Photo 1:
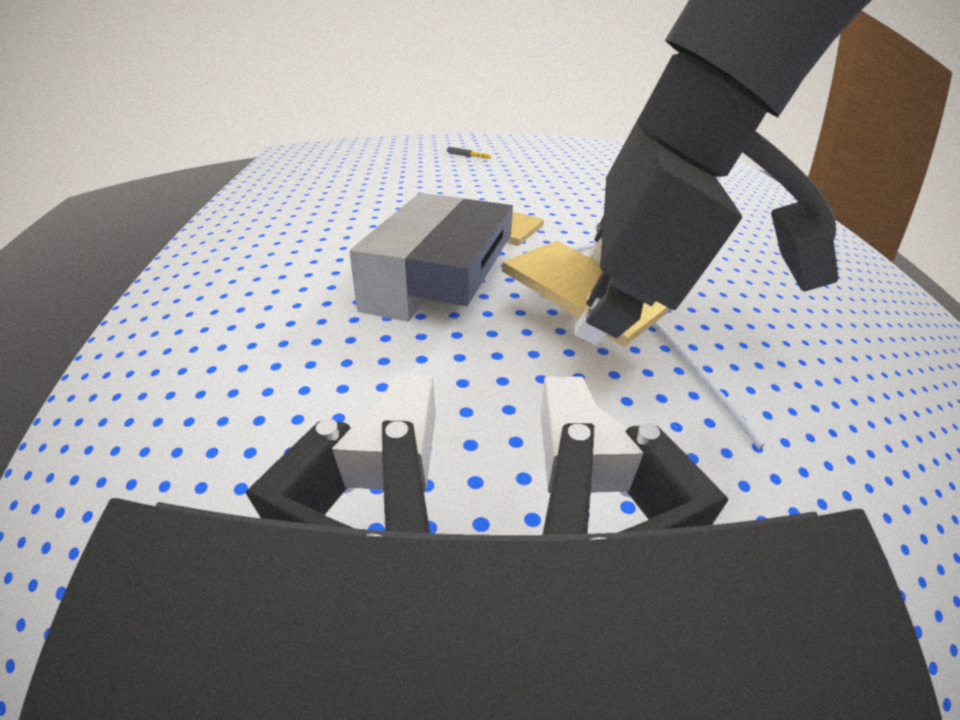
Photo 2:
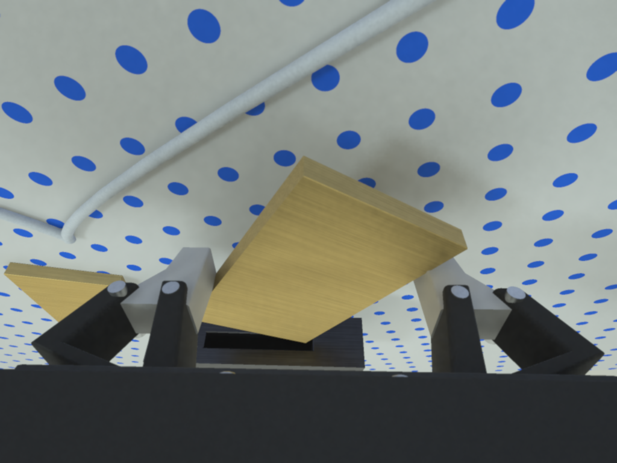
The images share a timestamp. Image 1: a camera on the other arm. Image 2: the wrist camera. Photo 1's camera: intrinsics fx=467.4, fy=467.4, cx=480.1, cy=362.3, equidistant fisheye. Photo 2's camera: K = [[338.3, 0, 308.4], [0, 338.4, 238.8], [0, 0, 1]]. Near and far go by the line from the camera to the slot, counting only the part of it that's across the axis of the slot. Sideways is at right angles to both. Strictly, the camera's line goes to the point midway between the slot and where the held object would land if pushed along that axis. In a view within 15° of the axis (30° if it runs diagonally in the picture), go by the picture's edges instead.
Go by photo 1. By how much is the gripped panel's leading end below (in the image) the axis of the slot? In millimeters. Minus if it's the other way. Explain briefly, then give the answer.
Tip at (530, 254), slot at (493, 248)
Gap along the axis ≈ 24.6 mm
Pushed straight in, it lands at (493, 248)
Its miss has a component of 0.0 px down in the image
Scale that way ≈ 1.55 px/mm
Offset = 0.0 / 1.55 = 0.0 mm
Answer: 0.0
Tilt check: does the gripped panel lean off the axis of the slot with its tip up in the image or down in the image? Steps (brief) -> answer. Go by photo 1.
Tip at (530, 254)
50 mm back along its center line: (594, 290)
If it were straight, that would be at (608, 269)
The difference has a component of 22.8 px down in the image
At about 1.65 px/mm, that's 22.8 / 1.65 = 13.8 mm
Its back end leans asin(13.8 / 50) = 16° that way, so its tip points up in the image
Answer: Up
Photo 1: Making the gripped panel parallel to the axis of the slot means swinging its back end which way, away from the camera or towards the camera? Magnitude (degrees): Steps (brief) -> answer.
If it were straight, the gripped panel would be seen about 82° from end-on
It's seen about 58° from end-on
Its back end leans 82 - 58 = 24° towards the camera, so its tip points away from the camera
Answer: Away, 24°
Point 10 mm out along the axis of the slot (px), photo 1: (508, 250)
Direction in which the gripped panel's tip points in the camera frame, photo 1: [-0.69, -0.53, 0.49]
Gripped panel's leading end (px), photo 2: (252, 324)
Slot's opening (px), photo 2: (258, 341)
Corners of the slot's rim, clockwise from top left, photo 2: (206, 332), (313, 335), (312, 350), (203, 347)
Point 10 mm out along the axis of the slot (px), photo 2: (256, 335)
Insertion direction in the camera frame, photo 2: [-0.03, 0.54, 0.84]
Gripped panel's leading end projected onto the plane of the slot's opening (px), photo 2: (258, 340)
